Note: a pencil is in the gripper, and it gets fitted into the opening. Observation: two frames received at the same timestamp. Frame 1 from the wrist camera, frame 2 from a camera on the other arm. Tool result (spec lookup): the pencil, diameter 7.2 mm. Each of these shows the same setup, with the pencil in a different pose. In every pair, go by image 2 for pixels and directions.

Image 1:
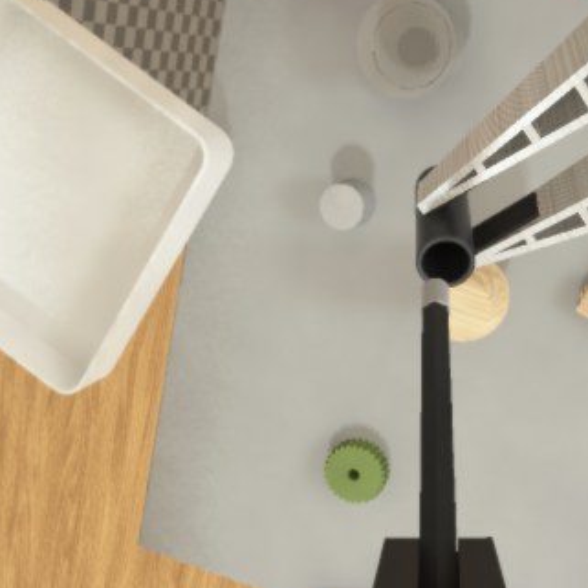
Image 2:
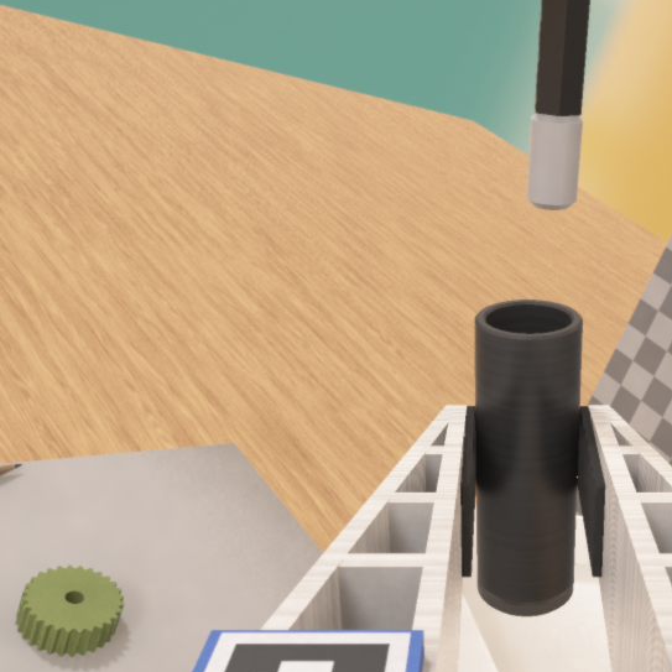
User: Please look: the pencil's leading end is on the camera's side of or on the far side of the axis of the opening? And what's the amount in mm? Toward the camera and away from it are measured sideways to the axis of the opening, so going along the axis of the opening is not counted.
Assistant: 1.9 mm to the far side

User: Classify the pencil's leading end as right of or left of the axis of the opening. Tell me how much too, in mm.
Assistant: 3.0 mm right
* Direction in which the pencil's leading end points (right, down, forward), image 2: [-0.05, 0.92, 0.38]

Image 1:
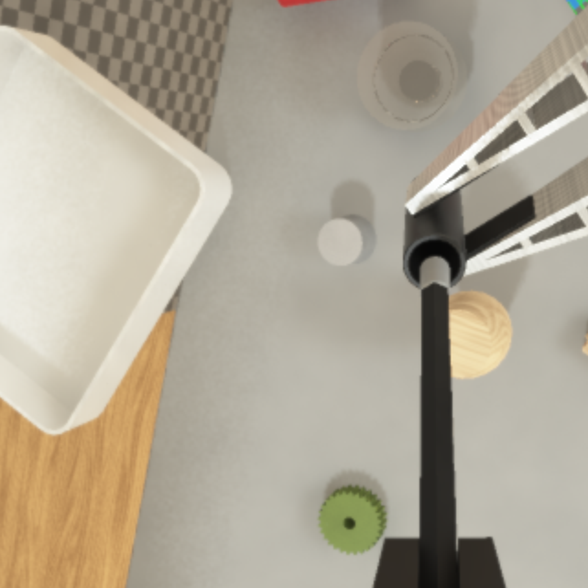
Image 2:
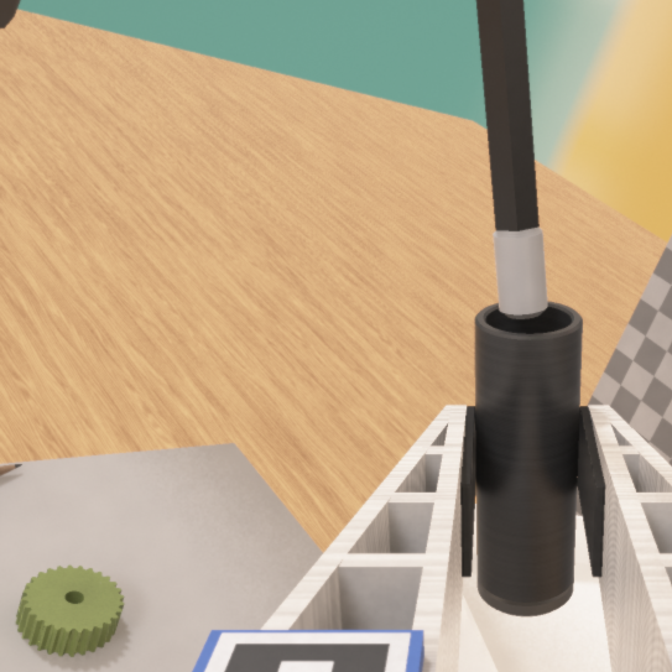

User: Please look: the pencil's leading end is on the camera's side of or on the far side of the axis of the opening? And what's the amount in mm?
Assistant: 0.3 mm to the far side

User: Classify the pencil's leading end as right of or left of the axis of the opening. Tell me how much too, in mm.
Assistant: 0.7 mm left
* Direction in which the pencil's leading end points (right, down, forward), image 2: [0.08, 0.94, 0.32]

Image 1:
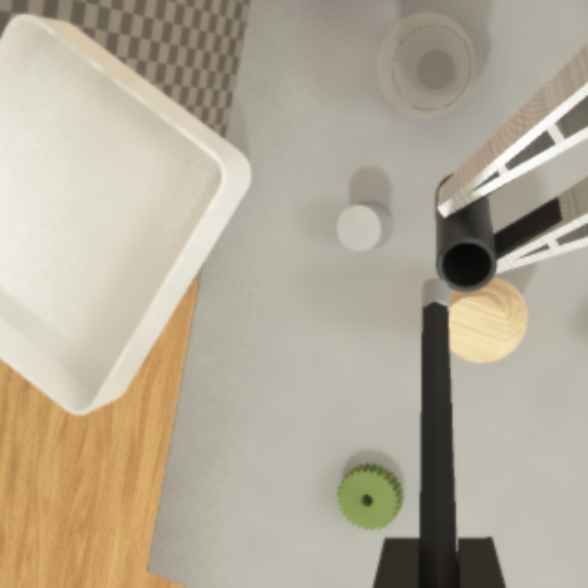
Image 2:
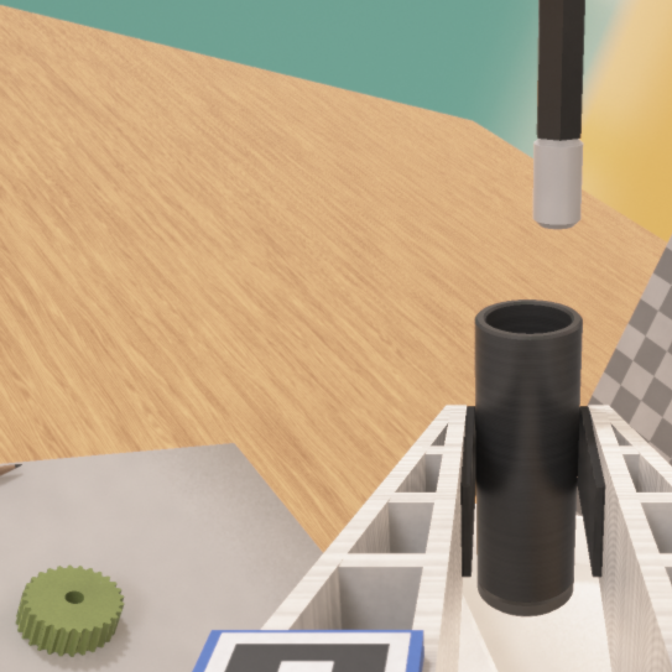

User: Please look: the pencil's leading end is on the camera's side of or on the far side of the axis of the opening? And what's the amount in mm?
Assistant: 7.5 mm to the far side

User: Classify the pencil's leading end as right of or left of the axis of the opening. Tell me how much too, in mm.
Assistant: 3.9 mm right
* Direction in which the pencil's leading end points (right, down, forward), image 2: [0.00, 0.93, 0.37]

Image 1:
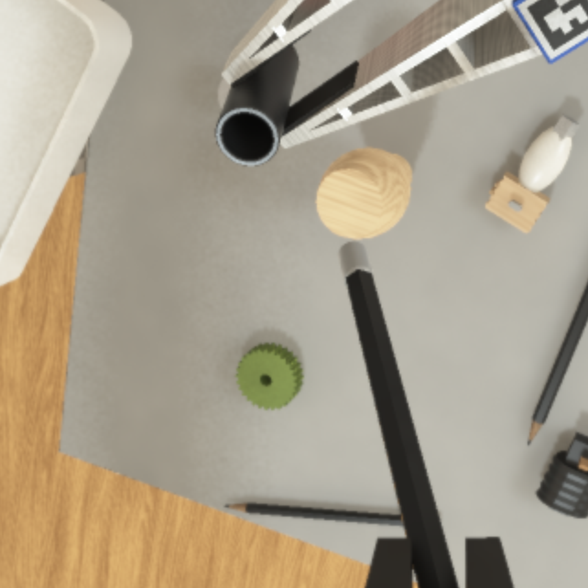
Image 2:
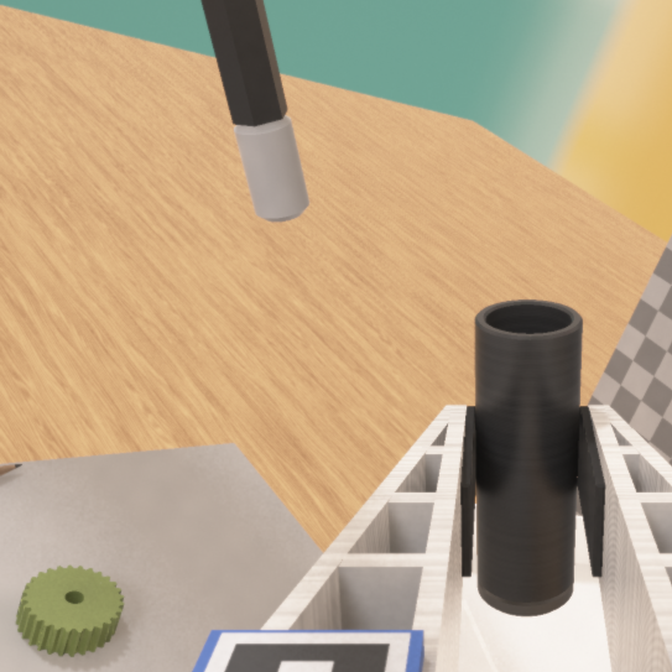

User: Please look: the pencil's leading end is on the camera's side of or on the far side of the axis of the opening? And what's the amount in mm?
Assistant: 5.8 mm to the camera's side

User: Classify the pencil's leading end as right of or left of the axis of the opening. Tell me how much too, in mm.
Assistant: 33.6 mm left
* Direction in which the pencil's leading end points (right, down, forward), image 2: [0.10, 0.85, 0.51]

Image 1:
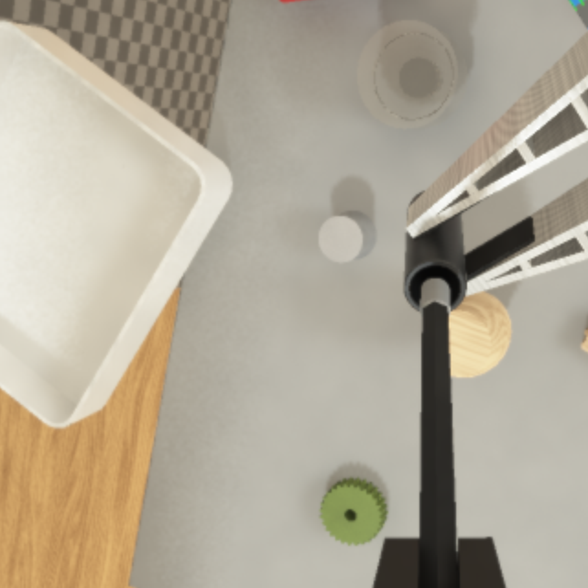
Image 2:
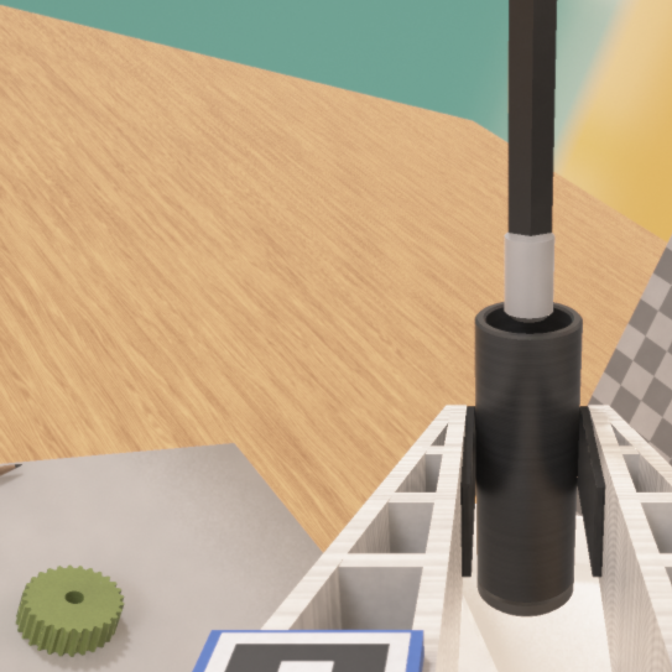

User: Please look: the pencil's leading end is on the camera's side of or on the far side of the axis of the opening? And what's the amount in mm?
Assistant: 0.0 mm

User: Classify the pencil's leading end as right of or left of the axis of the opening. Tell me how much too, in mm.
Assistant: 0.0 mm
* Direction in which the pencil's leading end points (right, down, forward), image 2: [0.00, 0.93, 0.37]
